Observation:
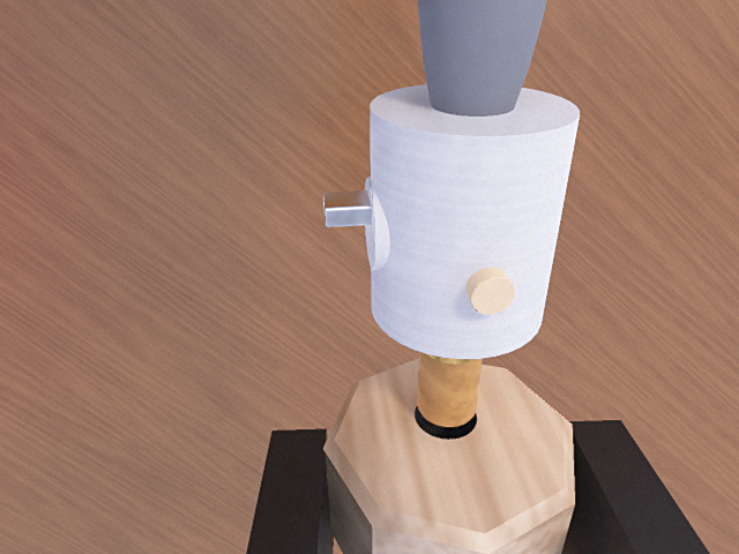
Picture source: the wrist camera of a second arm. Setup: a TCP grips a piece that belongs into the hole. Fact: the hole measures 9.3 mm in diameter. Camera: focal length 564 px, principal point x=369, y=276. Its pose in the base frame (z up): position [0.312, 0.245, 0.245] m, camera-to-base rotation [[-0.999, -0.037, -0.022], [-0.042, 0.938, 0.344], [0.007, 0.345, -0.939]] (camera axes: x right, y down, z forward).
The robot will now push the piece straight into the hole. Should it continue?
Yes. It's lined up and straight, so guide it straight in.
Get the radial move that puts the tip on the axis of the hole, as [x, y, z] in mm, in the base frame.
[0.0, 0.0, 0.0]
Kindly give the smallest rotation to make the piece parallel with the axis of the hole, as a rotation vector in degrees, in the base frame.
[0, 0, 0]
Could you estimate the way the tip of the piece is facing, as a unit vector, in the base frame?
[-0.05, 0.98, -0.19]
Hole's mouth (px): x=445, y=415
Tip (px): x=446, y=406
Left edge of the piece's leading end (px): x=418, y=403
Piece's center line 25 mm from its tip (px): x=458, y=263
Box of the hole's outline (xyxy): [415, 394, 476, 438]
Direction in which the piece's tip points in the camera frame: [0.01, 0.86, 0.51]
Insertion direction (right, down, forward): [0.01, 0.86, 0.51]
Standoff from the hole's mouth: 2 mm
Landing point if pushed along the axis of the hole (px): x=445, y=415
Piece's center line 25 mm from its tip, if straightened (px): x=458, y=263
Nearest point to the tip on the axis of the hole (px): x=446, y=406
